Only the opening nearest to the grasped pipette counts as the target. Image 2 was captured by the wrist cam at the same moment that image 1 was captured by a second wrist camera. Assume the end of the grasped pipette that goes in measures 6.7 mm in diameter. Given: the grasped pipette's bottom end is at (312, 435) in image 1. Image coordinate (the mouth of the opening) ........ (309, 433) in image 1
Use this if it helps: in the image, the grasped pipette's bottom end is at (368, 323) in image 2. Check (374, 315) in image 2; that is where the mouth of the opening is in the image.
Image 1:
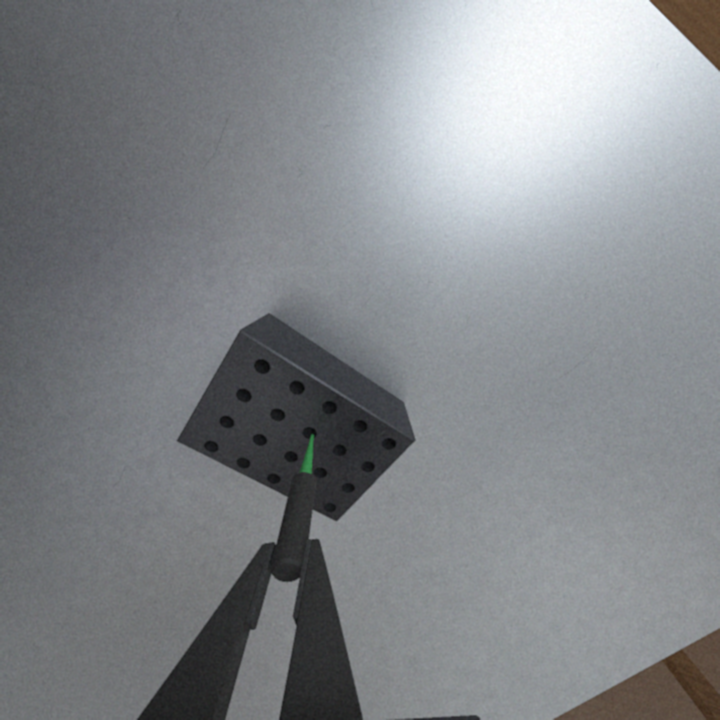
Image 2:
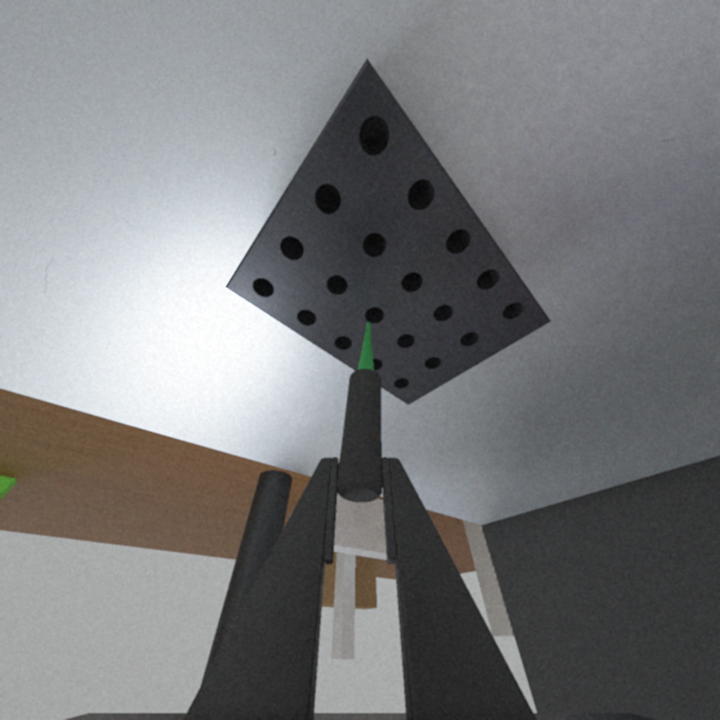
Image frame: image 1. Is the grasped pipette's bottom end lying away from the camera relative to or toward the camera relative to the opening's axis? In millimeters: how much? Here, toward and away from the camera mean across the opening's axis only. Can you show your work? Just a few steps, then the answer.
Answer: Image 1: tip at (312, 435), opening at (309, 433)
Image 2: tip at (368, 323), opening at (374, 315)
Let g be the gap along the axis, d the offset away from image 1's camera, and s the offset to the right in image 1
s ≈ 2.1 mm
In image 1 it looks 0.9 mm out along the axis: 0.61 g + 0.79 d - 0.01 s = 0.9
In image 2 it looks 3.3 mm out along the axis: 0.55 g - 0.73 d - 0.41 s = 3.3
Solving: g = 4.5 mm, d = -2.3 mm
Answer: toward, 2.3 mm

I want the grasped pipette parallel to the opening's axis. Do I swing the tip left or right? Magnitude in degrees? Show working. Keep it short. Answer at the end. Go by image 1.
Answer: Tip at (312, 435)
50 mm back along its center line: (299, 505)
If it were straight, that would be at (293, 506)
The difference has a component of 5.9 px right
At about 2.28 px/mm, that's 5.9 / 2.28 = 2.6 mm
Its back end leans asin(2.6 / 50) = 3° that way, so its tip points left
Answer: right, 3°

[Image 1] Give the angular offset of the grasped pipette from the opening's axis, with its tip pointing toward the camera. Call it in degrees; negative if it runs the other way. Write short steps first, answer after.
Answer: If it were straight, the grasped pipette would be seen about 38° from end-on
It's seen about 37° from end-on
Its back end leans 38 - 37 = 1° toward the camera, so its tip points away from the camera
Answer: -1

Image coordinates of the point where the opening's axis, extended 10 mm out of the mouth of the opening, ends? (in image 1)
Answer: (306, 443)

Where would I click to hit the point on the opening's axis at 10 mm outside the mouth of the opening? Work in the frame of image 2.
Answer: (375, 327)

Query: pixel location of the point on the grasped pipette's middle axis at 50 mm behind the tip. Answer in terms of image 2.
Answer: (363, 410)

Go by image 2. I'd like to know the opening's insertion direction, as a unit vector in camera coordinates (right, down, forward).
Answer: [0.00, -0.68, 0.73]

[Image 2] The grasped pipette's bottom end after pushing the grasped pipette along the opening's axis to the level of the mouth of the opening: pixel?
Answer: (368, 317)

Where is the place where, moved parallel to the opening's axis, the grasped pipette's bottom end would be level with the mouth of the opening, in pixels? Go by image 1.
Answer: (313, 431)
